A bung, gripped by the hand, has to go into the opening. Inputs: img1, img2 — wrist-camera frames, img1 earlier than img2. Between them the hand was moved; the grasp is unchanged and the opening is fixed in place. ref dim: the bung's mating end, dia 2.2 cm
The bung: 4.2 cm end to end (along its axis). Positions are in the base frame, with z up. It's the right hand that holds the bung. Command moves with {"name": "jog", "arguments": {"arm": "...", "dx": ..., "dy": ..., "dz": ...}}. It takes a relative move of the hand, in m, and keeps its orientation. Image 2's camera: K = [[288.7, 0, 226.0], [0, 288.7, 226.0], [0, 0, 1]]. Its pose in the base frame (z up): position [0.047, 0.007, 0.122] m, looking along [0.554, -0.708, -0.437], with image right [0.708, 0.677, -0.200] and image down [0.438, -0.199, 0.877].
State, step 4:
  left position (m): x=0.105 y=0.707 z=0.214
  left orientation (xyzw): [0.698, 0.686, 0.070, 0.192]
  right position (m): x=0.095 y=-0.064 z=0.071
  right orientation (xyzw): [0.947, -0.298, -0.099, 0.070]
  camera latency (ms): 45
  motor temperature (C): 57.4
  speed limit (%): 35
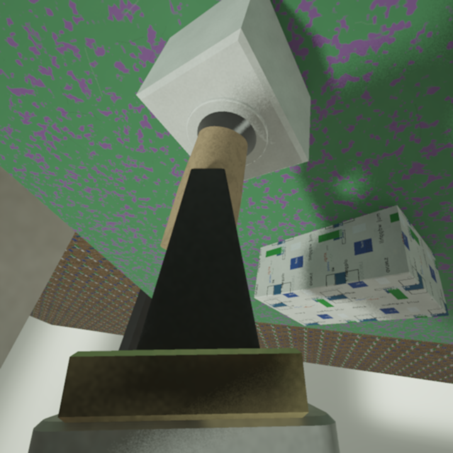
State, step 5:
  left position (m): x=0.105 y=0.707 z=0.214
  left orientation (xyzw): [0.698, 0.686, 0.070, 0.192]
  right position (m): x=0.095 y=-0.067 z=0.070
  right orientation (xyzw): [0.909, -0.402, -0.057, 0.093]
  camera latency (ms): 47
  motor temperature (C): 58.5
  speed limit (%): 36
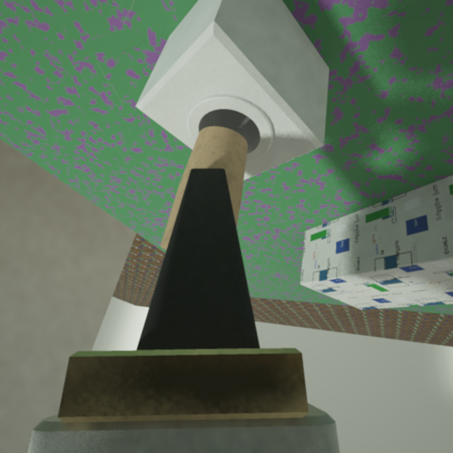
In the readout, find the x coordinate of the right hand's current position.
0.095

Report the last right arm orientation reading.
[0.909, -0.402, -0.057, 0.093]

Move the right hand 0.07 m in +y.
{"name": "jog", "arguments": {"arm": "right", "dx": 0.000, "dy": 0.070, "dz": 0.000}}
